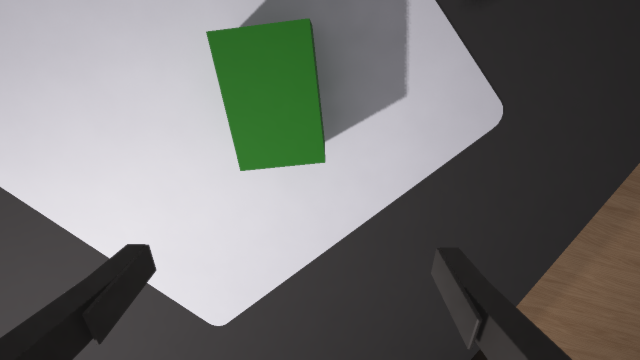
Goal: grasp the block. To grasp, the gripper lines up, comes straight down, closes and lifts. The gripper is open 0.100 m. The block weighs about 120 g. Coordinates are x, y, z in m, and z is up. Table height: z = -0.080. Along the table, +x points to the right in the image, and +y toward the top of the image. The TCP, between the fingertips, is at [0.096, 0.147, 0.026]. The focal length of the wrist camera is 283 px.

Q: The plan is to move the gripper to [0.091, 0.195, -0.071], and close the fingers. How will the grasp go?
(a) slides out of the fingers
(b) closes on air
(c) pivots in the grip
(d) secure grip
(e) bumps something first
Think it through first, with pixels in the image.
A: Open fingertips: [213, 86] and [380, 87]
Their height above the table: 0.009 m
Way in: clear.
The fingers overlap it by 0.030 m from their tips.
Width at the pads: 0.048 m
Once gripped, the pads press on it head-on.
Weight: about 120 g
Center of mass: [276, 97], 0.004 m horizontally from the middle of where it's gripped
The pads can hold that.
Answer: d
